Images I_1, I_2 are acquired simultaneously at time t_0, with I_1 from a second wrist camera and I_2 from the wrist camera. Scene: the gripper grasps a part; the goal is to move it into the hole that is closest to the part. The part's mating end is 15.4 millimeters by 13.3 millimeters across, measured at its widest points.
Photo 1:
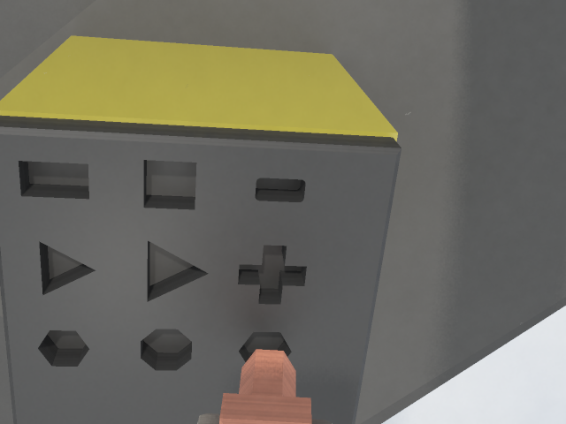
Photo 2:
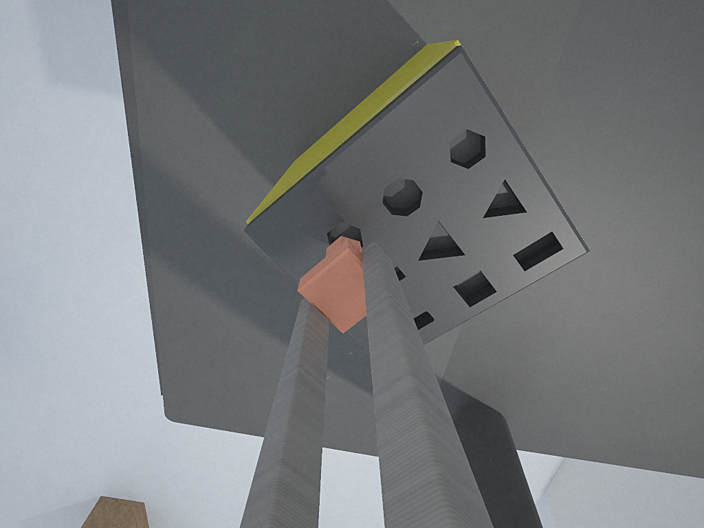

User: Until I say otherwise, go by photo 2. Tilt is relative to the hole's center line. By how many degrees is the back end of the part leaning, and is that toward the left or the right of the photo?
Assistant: 4°, toward the right.
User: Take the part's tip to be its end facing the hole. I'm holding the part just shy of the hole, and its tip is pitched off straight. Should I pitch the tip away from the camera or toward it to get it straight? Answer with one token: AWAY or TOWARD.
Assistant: TOWARD
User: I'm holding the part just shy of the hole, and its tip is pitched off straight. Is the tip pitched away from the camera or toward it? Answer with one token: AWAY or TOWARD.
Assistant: AWAY
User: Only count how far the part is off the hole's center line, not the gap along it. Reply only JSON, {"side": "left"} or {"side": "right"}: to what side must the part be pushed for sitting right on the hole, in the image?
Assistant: {"side": "left"}
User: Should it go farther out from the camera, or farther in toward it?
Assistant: Farther in toward the camera, 1.1 mm.
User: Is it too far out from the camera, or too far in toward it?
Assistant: Too far out from the camera, 1.1 mm.
